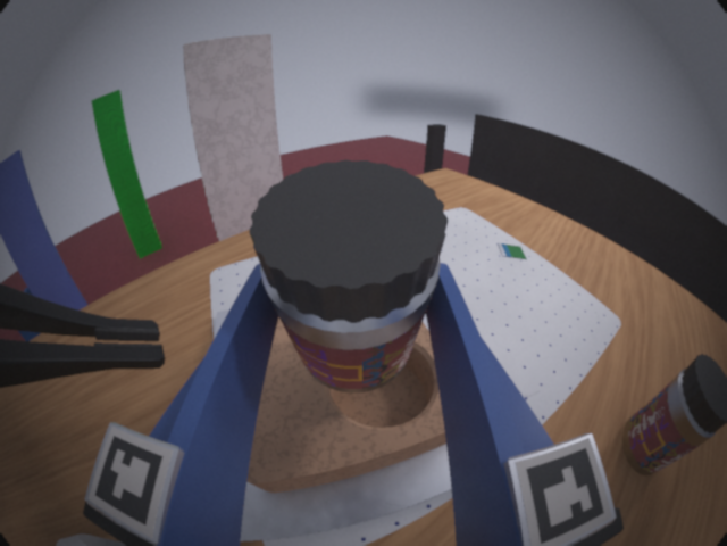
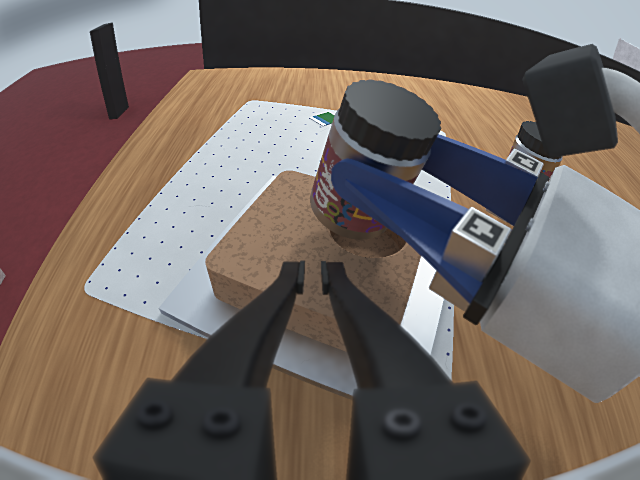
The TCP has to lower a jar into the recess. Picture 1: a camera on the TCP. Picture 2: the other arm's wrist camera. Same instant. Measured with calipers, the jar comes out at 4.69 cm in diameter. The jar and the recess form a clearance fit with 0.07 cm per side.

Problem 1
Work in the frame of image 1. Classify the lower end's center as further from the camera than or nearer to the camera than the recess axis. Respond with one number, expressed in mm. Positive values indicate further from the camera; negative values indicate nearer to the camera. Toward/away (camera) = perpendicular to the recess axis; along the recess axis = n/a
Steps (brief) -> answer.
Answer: Image 1: lower end at (354, 340), recess at (382, 376)
Image 2: lower end at (350, 207), recess at (369, 225)
Let g be the gap along the axis, d the offset away from image 1's camera, and s the offset to the right in image 1
s ≈ -12.3 mm
In image 1 it looks 13.9 mm out along the axis: 0.52 g + 0.85 d + 0.08 s = 13.9
In image 2 it looks 8.1 mm out along the axis: 0.75 g + 0.33 d + 0.58 s = 8.1
Solving: g = 17.3 mm, d = 7.0 mm
=> 7.0
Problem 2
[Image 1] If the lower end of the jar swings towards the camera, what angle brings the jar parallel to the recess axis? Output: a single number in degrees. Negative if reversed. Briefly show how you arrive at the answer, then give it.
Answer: If it were straight, the jar would be seen about 38° from end-on
It's seen about 25° from end-on
Its top leans 38 - 25 = 13° nearer to the camera, so its lower end points further from the camera
=> 13
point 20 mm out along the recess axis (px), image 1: (384, 350)
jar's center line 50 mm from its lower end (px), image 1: (350, 260)
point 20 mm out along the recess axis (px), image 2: (374, 199)
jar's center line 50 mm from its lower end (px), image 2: (381, 137)
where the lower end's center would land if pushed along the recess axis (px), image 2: (347, 230)
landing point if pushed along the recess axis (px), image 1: (355, 362)
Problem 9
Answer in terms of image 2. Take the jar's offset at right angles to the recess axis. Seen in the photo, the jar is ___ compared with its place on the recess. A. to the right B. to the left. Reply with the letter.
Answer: B
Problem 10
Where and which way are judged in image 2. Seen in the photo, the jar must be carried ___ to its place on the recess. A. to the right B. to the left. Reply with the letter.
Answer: A
